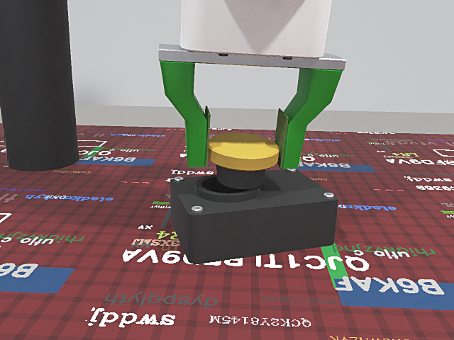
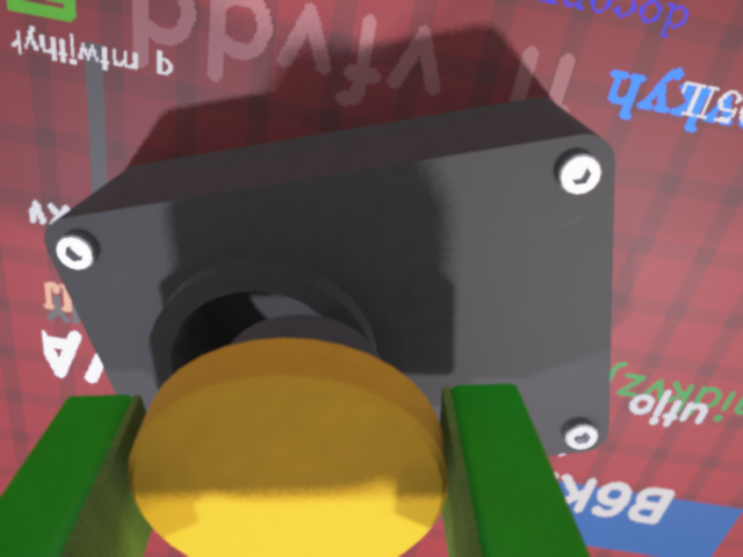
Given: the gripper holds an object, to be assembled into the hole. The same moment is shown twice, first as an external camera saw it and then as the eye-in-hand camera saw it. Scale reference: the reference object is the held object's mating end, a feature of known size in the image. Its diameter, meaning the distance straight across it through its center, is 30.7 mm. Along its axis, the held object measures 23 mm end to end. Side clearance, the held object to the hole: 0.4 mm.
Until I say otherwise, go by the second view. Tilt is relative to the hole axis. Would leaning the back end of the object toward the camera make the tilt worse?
No
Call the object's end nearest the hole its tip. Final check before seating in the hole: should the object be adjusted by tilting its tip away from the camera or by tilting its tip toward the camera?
It should be adjusted by tilting its tip 5° away from the camera.
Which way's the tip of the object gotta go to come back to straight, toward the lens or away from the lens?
Away
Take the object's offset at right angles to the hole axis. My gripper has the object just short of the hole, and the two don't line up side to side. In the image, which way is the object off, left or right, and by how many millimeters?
Right, 7.1 mm
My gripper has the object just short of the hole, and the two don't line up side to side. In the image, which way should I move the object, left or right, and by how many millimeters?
Left, 7.1 mm
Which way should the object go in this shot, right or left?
It should go left.
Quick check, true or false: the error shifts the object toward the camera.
True
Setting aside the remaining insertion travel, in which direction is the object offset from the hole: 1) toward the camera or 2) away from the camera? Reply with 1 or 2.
1
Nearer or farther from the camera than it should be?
nearer
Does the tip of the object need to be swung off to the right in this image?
Yes.
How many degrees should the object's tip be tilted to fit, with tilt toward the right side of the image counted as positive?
4°
